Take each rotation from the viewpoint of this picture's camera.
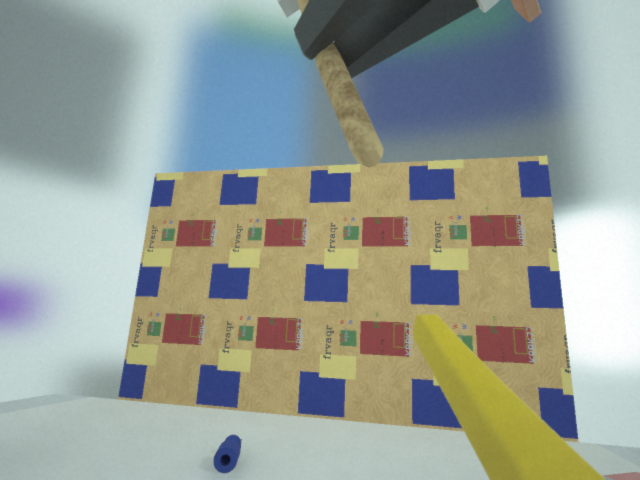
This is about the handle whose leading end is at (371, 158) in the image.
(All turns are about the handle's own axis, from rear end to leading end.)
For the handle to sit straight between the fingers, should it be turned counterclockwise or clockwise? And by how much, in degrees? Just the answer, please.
counterclockwise, 16°
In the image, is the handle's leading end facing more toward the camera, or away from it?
toward
